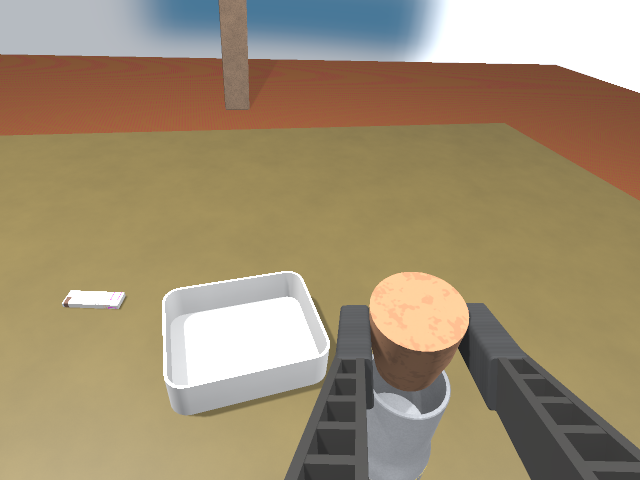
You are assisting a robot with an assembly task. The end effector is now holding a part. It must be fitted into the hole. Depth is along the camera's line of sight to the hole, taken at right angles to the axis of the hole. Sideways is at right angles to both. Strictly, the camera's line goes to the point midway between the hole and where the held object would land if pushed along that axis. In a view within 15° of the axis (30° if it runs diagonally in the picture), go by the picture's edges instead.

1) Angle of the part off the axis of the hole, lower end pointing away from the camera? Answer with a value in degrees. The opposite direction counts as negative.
9.1
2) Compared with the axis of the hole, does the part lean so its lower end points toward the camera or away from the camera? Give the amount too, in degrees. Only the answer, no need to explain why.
9.1° away
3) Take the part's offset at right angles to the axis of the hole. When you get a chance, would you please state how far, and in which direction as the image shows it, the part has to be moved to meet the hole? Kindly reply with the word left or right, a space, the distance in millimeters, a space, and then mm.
right 2.5 mm
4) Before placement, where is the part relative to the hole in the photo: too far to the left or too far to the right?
It's too far to the left.
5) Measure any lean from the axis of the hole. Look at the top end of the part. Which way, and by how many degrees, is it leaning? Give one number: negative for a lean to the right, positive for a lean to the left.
+2.4°
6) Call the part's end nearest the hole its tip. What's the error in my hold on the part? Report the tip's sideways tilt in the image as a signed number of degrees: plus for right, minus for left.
2.4°
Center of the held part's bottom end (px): (406, 361)
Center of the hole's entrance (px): (407, 378)
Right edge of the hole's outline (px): (445, 394)
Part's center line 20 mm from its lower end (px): (412, 333)
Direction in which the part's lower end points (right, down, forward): [0.03, 0.74, 0.68]
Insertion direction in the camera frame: [-0.07, 0.81, 0.58]
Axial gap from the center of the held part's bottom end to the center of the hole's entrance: 9.6 mm
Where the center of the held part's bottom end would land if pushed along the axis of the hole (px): (401, 375)
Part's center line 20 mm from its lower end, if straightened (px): (417, 327)
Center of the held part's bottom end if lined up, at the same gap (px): (412, 363)
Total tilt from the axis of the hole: 9.4°
